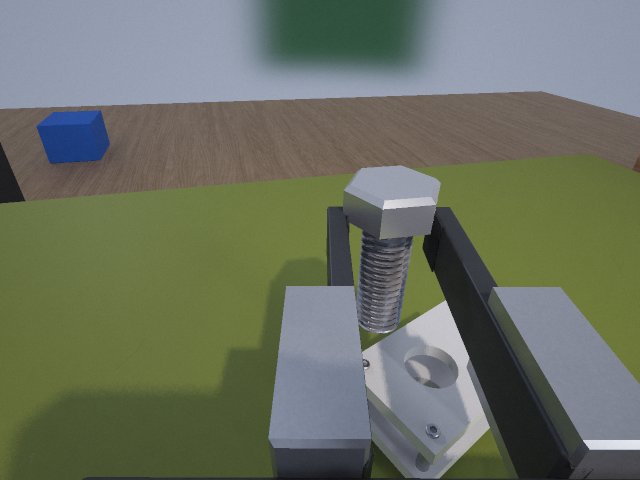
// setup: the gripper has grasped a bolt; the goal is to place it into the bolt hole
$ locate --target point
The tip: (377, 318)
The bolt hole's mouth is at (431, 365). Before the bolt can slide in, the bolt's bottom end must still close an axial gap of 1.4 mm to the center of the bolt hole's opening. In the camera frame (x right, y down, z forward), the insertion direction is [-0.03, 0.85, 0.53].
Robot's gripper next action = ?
Shift the bolt 2.51 cm right and 1.70 cm toward the camera. Then guide it straight in.
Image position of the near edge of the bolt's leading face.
(373, 333)
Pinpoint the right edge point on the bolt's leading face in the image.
(397, 323)
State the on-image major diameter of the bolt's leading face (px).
41 px
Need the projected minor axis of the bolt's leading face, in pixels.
29 px
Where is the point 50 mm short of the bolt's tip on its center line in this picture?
(388, 221)
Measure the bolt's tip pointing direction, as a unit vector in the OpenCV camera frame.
[0.00, 0.84, 0.54]
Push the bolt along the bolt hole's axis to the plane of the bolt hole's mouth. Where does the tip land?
(377, 321)
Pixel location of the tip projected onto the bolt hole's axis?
(431, 363)
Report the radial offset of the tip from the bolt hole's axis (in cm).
3.03 cm
